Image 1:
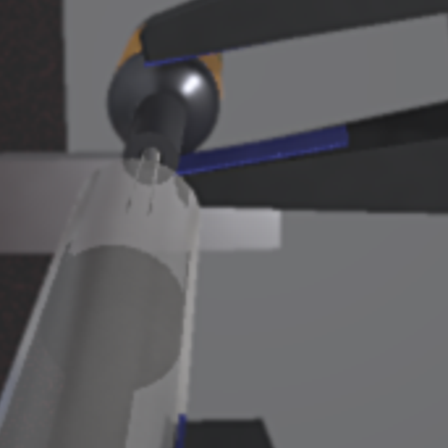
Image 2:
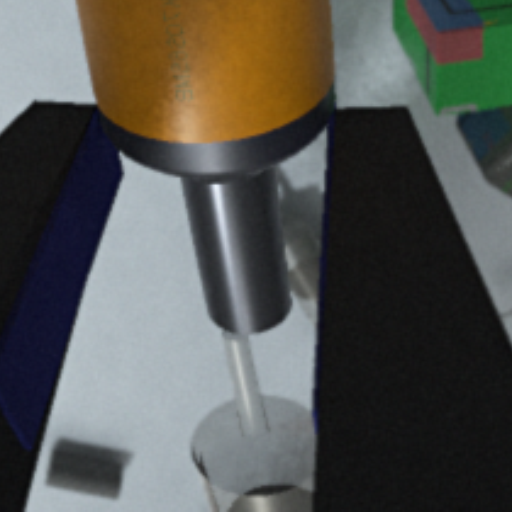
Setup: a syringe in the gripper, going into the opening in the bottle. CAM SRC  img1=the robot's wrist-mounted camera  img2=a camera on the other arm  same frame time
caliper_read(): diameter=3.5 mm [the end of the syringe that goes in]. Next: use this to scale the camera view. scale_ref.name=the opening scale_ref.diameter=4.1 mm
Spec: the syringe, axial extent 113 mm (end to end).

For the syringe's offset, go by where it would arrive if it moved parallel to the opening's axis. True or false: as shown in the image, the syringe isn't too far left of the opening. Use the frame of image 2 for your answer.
False
